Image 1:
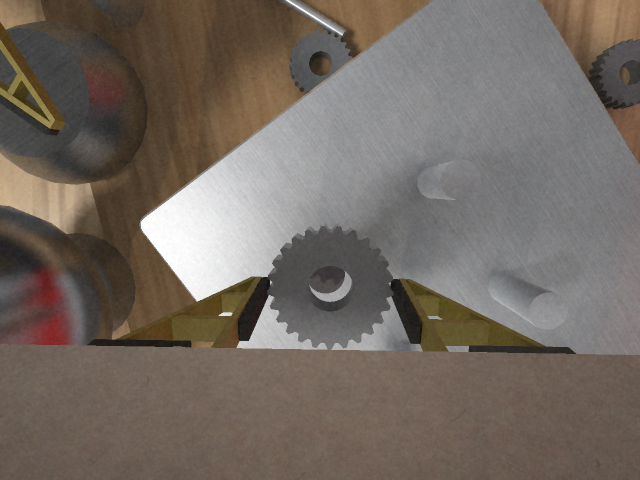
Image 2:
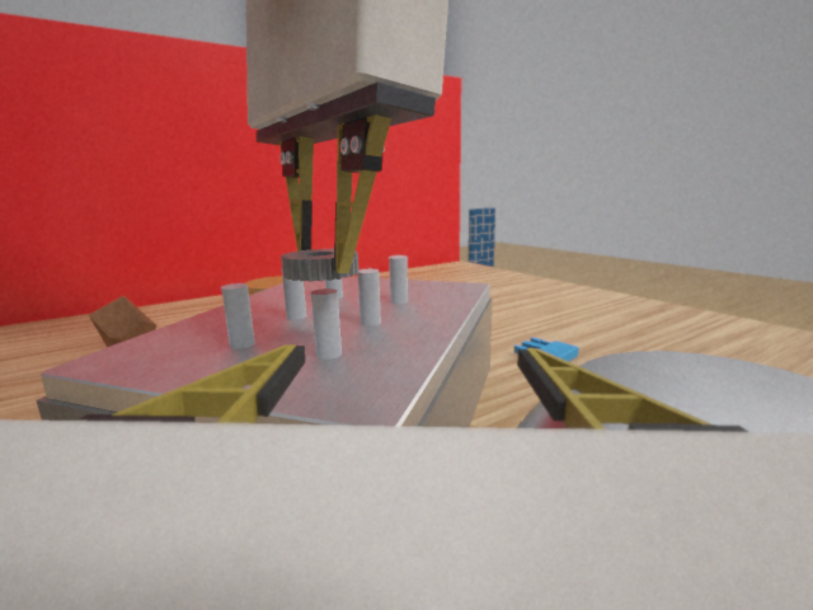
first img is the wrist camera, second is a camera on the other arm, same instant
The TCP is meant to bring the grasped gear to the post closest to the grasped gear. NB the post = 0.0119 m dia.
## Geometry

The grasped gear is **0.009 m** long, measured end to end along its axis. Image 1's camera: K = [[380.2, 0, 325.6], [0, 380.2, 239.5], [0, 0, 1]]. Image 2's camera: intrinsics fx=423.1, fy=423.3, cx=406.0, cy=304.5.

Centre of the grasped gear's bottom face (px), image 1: [330, 280]
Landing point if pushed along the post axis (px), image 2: [322, 291]
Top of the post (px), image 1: [325, 274]
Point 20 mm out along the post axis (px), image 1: [324, 291]
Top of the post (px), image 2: [324, 291]
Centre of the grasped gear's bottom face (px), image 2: [321, 273]
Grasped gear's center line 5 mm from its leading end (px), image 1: [330, 285]
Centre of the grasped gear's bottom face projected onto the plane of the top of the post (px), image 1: [330, 274]
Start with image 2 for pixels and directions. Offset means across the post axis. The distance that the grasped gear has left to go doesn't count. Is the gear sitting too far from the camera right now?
Yes
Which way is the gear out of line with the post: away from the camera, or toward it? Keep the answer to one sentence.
It is out of line away from the camera.
